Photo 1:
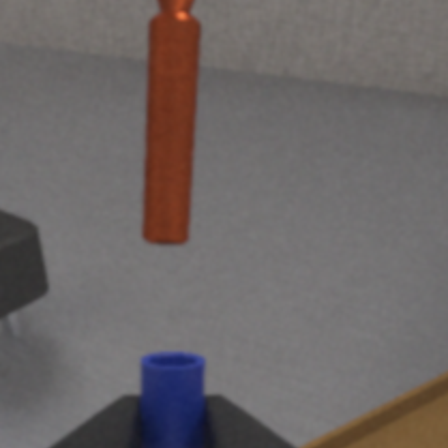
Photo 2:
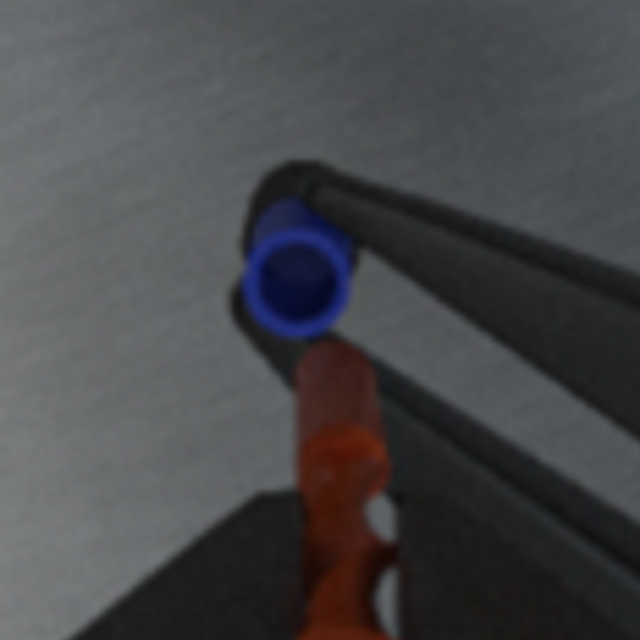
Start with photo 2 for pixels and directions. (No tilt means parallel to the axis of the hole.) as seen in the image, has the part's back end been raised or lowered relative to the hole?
it's been raised.
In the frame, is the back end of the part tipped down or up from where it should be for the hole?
up
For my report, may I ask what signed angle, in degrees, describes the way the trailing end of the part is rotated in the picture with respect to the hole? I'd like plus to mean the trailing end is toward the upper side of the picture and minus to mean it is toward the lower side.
+2.3°
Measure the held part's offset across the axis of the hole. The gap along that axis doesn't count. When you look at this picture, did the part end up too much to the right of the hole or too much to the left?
right
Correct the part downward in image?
No
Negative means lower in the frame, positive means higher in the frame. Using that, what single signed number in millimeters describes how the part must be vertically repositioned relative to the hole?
+5 mm
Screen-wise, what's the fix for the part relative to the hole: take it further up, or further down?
Take it further up on the screen.
